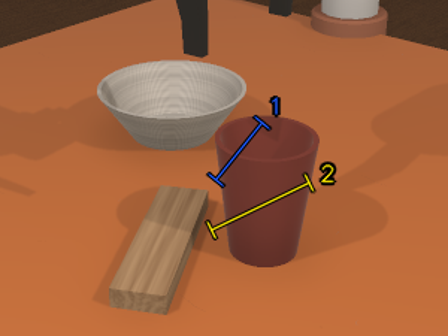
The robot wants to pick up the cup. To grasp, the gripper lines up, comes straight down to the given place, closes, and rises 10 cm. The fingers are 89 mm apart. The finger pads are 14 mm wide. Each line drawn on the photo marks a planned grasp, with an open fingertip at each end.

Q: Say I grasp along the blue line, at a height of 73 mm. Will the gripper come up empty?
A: No
